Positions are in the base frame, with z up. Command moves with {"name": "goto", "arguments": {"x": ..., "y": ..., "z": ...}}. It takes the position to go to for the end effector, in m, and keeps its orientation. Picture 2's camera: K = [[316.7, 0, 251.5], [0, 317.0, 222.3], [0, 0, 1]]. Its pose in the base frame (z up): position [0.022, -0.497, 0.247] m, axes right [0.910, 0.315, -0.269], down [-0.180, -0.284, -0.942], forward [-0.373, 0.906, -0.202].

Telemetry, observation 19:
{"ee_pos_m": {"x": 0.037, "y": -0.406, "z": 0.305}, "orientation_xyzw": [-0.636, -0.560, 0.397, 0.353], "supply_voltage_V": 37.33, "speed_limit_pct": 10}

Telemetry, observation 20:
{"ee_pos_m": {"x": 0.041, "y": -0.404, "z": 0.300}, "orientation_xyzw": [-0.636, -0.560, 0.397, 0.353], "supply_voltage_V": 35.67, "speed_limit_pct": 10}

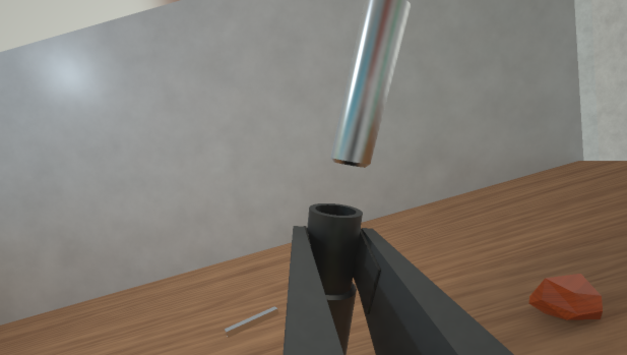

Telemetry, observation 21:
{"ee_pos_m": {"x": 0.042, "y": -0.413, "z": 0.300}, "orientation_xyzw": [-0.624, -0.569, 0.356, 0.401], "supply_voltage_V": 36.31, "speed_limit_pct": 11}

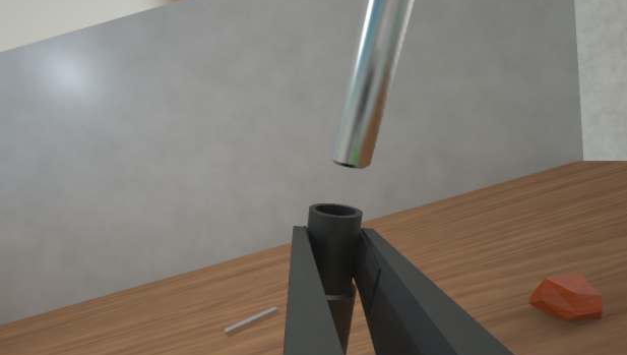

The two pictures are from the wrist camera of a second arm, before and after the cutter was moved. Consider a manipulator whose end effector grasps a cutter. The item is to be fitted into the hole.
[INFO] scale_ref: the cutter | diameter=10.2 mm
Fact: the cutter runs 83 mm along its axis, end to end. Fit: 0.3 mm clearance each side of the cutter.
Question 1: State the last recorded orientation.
[-0.624, -0.569, 0.356, 0.401]

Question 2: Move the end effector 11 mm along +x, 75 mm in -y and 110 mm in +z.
{"name": "goto", "arguments": {"x": 0.053, "y": -0.488, "z": 0.410}}
